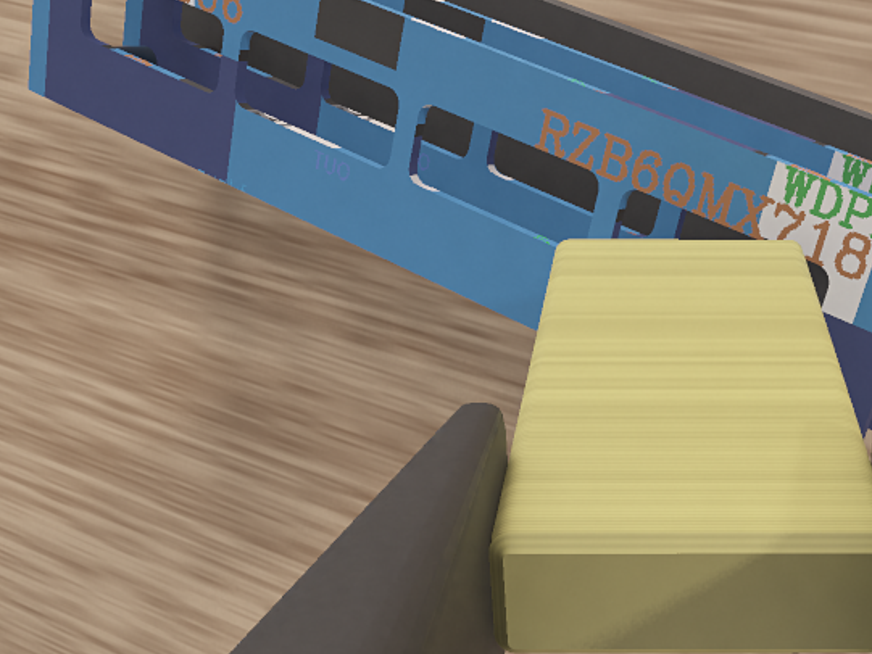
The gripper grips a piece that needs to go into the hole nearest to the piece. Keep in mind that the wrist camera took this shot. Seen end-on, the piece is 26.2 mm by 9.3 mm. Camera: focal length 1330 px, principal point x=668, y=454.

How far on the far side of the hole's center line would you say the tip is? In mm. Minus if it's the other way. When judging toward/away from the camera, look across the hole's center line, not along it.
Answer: -0.2

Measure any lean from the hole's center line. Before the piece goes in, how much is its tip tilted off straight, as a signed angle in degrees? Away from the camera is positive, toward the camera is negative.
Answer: +25°

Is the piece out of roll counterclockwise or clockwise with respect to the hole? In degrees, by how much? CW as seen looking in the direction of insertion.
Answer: 14° counterclockwise

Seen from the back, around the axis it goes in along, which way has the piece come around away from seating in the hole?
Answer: Counterclockwise

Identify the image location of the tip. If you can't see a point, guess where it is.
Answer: x=678, y=278

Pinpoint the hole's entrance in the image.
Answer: x=713, y=269

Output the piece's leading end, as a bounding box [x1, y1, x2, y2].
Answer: [565, 245, 792, 310]

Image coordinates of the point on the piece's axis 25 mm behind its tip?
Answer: x=682, y=367

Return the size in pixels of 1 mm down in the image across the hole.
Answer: 8.9

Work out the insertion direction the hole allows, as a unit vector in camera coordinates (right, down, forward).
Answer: [0.48, -0.26, 0.84]

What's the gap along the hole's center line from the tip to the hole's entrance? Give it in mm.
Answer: 8.3 mm

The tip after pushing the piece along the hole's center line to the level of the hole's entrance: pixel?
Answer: x=714, y=267
